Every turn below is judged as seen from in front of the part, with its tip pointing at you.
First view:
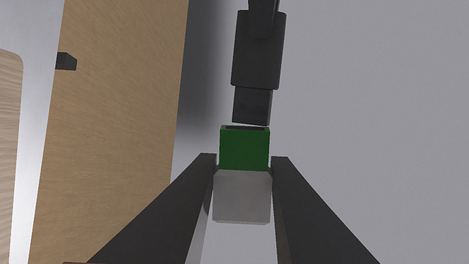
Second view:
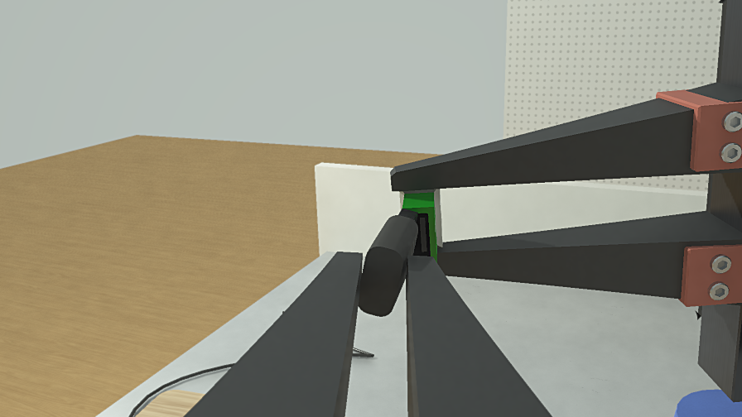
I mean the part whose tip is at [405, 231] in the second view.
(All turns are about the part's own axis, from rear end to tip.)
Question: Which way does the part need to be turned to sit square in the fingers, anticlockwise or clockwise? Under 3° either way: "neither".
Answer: Clockwise
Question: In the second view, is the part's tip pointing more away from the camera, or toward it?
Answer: Away
